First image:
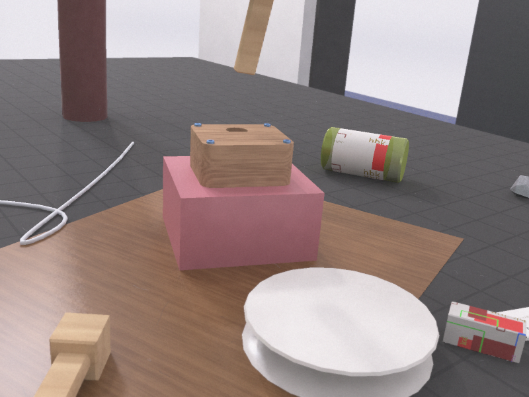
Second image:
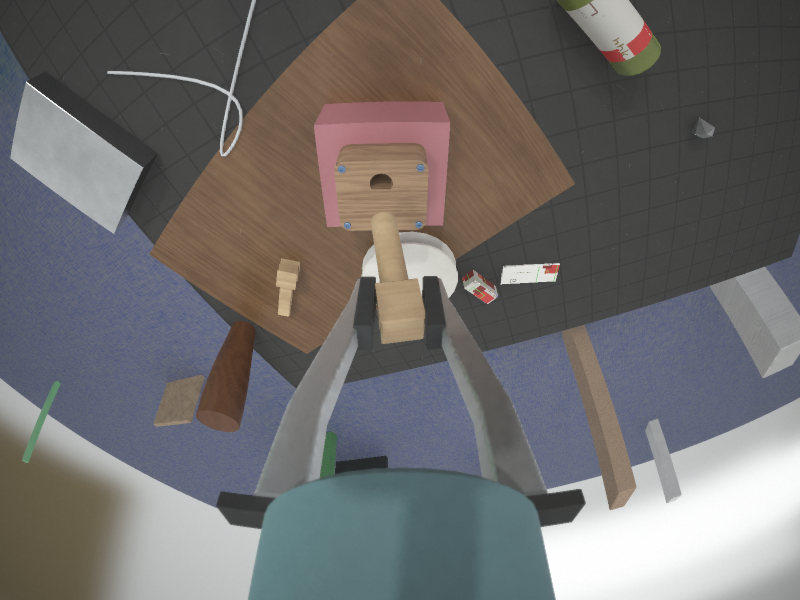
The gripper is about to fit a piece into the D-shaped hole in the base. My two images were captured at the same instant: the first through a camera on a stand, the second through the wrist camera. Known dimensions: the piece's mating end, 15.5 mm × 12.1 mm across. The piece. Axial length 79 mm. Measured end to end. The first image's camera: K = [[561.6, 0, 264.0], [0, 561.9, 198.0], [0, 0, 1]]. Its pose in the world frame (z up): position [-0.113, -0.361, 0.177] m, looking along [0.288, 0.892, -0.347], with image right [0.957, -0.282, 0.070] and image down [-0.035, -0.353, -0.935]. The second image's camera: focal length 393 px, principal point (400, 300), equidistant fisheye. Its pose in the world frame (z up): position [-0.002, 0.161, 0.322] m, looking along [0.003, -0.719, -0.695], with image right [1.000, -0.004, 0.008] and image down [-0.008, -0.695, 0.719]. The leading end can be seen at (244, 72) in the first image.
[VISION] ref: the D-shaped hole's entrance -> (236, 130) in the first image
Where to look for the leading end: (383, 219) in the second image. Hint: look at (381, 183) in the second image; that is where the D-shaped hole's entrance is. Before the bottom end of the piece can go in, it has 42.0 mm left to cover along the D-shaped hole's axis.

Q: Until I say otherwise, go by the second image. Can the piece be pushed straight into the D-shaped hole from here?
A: Not yet. Swing the piece's tail end 8.8 degrees to the left and 9.3 degrees nearer to the camera, pivoting on its leading end. Shift the piece 3 mm to the left and 2 mm nearer to the camera. Then slide it straight in.
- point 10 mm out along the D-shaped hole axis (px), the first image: (237, 116)
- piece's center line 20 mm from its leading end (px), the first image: (251, 44)
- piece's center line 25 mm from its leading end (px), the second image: (388, 250)
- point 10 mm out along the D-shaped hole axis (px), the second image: (380, 190)
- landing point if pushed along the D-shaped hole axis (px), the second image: (384, 186)
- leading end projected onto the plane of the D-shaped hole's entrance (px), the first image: (240, 130)
